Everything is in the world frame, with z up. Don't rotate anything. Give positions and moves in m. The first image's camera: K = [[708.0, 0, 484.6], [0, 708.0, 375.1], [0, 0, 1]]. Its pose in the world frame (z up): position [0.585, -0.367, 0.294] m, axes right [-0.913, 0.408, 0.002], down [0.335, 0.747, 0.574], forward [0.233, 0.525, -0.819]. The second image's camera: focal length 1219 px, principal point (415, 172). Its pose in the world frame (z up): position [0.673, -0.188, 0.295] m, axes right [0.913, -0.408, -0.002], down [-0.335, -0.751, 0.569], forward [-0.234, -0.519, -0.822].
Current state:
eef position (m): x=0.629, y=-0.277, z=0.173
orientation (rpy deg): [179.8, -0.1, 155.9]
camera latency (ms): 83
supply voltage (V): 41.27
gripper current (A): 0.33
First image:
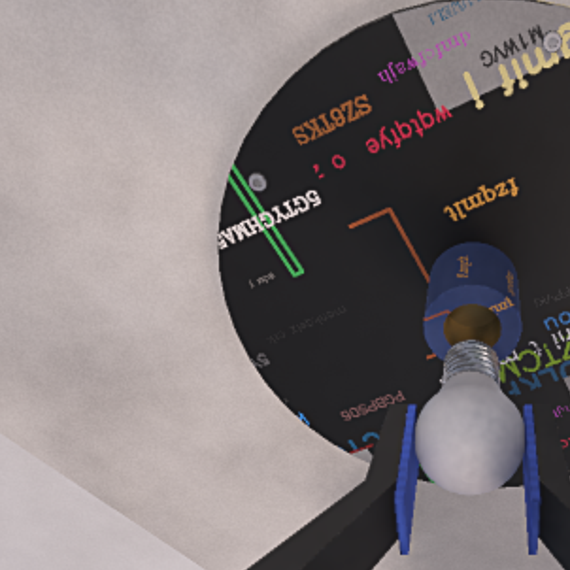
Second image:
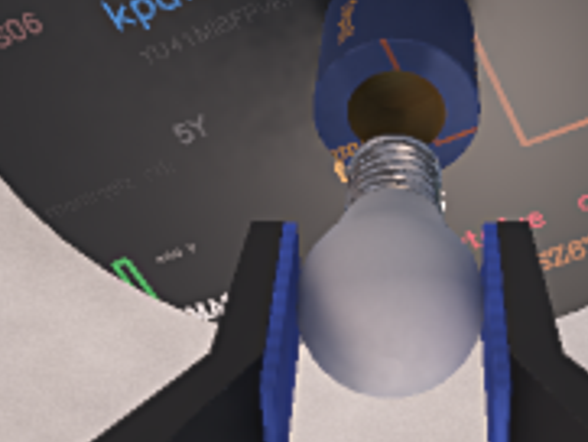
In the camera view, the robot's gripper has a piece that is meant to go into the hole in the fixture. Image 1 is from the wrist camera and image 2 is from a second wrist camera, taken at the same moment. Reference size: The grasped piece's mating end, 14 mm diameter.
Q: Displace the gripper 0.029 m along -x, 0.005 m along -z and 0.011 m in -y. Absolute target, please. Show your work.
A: Now at x=0.629, y=-0.277, z=0.173
Move by x=-0.029, y=-0.011, z=-0.005
x: 0.629 - 0.029 = 0.600
y: -0.277 - 0.011 = -0.288
z: 0.173 - 0.005 = 0.168
Final answer: x=0.600, y=-0.288, z=0.168
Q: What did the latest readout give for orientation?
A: [179.8, -0.1, 155.9]
